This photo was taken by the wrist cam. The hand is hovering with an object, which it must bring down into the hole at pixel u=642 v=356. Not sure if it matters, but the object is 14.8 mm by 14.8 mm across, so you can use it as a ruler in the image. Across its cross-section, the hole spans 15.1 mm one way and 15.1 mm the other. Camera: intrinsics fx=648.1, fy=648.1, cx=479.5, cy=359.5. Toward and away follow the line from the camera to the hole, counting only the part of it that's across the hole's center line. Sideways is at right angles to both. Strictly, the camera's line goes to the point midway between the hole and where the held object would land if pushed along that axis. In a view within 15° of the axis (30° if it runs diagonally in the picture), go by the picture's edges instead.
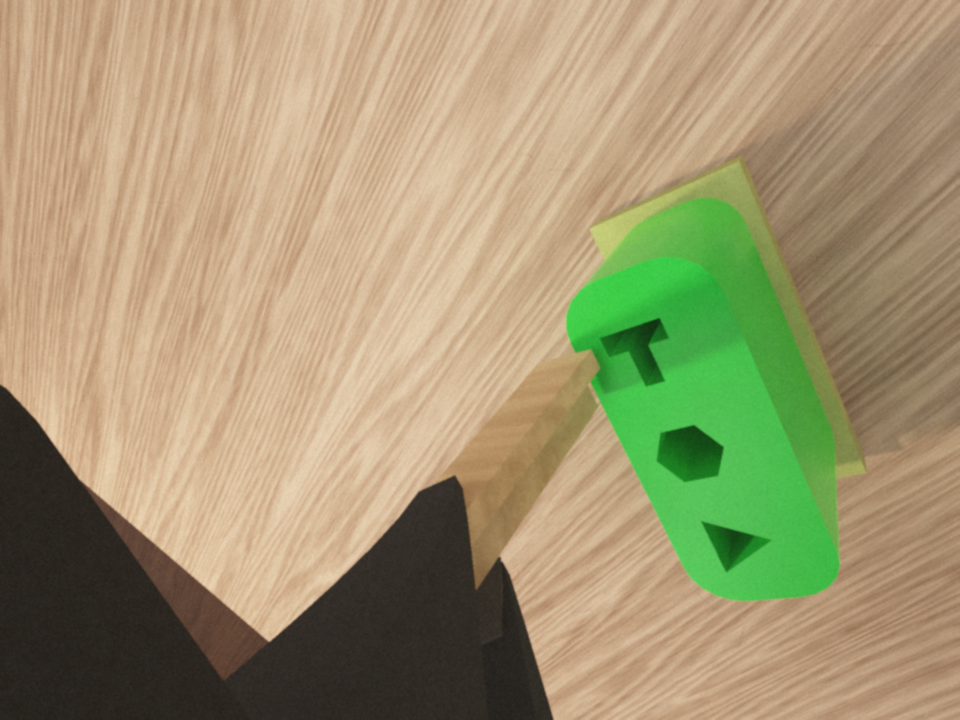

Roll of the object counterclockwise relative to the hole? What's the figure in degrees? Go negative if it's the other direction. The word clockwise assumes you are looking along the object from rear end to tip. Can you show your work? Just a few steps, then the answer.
Across its tip, its midline runs from [564, 355] to [590, 407]
Matched to the hole, that would run from [564, 355] to [591, 407]
So it's rolled about 2° clockwise
Final answer: -2
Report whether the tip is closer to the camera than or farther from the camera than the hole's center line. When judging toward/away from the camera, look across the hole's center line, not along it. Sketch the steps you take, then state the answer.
Tip at [577, 381], hole at [642, 356]
Gap along the axis ≈ 4.3 mm
Pushed straight in, it lands at [583, 373]
Its miss has a component of 43.8 px farther from the camera
Scale that way ≈ 3.65 px/mm
Offset = 43.8 / 3.65 = 12.0 mm
Final answer: Farther
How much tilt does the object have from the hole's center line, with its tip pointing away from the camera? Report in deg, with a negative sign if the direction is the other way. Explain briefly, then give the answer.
If it were straight, the object would be seen about 33° from end-on
It's seen about 39° from end-on
Its rear end leans 39 - 33 = 6° farther from the camera, so its tip points closer to the camera
Final answer: -6
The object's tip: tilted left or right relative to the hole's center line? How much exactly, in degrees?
Right, 3°
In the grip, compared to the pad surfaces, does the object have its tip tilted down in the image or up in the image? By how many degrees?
Up, 2°
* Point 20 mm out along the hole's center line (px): [621, 397]
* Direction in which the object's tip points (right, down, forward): [0.49, -0.48, 0.72]
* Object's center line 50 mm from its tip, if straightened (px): [494, 511]
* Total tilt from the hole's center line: 7°
